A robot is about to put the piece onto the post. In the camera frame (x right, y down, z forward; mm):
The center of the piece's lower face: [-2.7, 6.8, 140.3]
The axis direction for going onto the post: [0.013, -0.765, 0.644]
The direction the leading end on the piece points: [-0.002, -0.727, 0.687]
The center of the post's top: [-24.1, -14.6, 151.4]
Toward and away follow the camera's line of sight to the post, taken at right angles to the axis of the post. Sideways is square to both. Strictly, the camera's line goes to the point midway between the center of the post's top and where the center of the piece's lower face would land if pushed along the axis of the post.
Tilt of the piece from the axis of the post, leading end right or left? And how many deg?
0°
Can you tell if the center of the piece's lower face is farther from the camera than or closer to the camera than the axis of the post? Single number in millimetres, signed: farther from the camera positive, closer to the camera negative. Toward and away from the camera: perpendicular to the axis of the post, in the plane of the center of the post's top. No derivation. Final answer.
2.3
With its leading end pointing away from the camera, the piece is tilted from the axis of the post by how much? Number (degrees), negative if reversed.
3
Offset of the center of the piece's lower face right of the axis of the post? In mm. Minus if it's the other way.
22.1
